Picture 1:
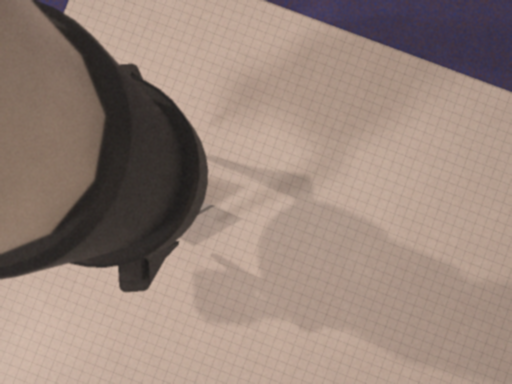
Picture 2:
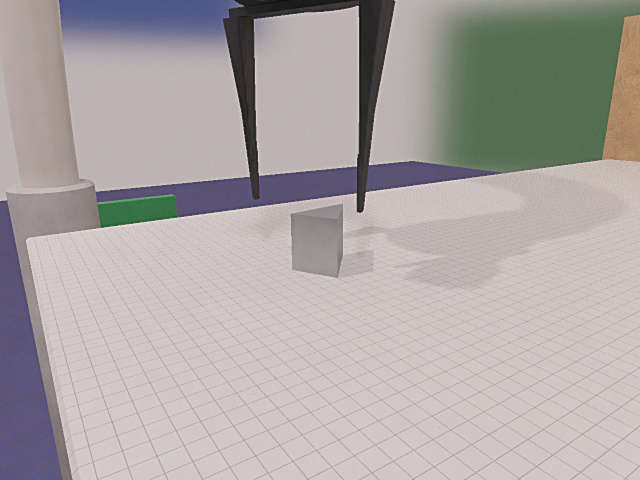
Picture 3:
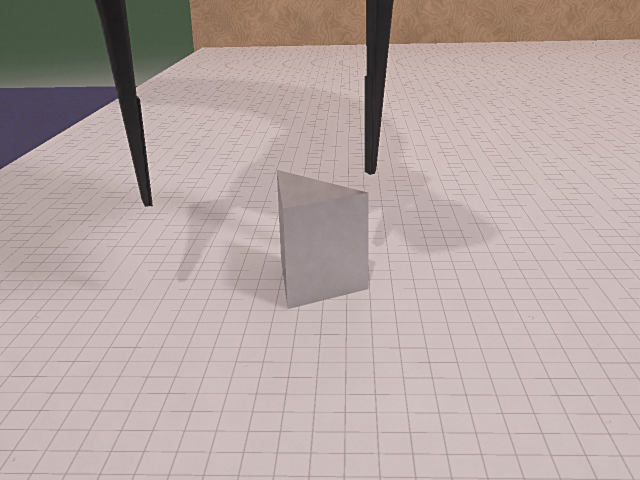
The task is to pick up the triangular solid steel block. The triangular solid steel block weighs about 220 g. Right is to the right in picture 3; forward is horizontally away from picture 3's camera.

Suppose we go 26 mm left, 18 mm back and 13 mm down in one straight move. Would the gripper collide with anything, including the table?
Yes.
